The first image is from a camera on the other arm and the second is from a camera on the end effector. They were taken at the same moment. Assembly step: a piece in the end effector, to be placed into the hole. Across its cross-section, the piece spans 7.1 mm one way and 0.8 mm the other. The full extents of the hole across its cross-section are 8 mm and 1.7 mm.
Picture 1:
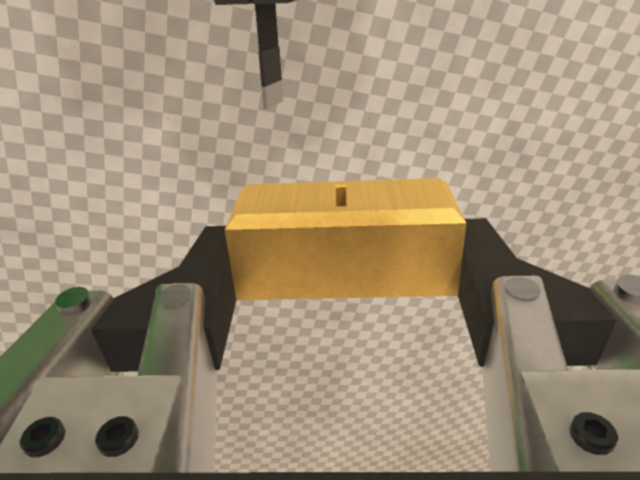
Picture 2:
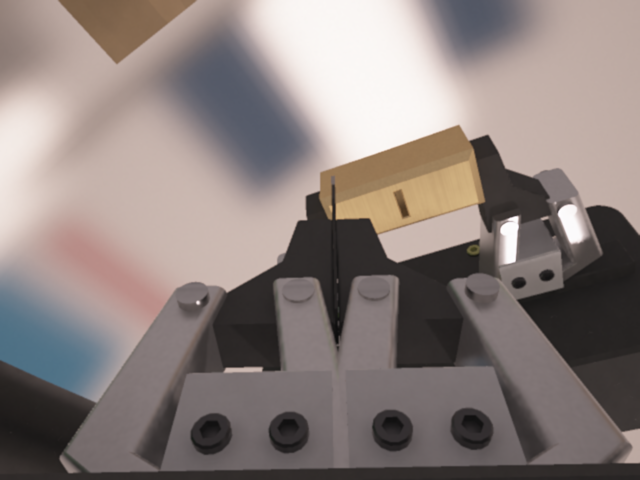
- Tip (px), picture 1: [273, 105]
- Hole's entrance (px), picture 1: [340, 195]
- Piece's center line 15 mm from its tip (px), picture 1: [266, 18]
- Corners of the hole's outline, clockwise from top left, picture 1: [336, 185], [345, 185], [346, 205], [335, 205]
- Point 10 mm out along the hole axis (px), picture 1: [339, 138]
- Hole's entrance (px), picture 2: [401, 204]
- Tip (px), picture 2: [333, 190]
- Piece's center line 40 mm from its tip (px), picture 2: [336, 317]
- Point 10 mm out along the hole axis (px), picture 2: [407, 227]
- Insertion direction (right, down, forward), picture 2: [0.01, -0.58, 0.81]
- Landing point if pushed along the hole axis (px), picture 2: [332, 165]
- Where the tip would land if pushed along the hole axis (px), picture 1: [279, 163]
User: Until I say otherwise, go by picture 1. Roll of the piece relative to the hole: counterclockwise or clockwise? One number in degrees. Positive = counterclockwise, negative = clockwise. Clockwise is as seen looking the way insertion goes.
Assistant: -19
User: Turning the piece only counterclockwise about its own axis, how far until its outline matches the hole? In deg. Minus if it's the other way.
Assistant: 19
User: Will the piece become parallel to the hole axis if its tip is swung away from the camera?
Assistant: Yes
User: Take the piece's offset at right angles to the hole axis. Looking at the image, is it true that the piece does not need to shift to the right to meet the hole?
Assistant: No
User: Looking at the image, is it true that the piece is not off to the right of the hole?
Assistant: Yes
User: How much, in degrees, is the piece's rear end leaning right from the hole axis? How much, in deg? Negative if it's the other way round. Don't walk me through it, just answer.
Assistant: 1
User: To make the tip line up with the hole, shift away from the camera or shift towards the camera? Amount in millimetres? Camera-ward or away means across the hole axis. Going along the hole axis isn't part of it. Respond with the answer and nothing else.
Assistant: Towards, 17 mm
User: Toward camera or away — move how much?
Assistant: 17 mm toward the camera.
